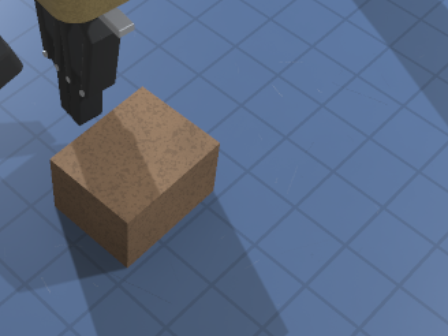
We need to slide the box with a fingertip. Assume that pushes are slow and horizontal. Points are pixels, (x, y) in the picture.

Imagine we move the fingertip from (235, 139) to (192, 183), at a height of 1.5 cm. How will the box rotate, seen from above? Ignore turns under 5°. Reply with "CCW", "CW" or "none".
CW
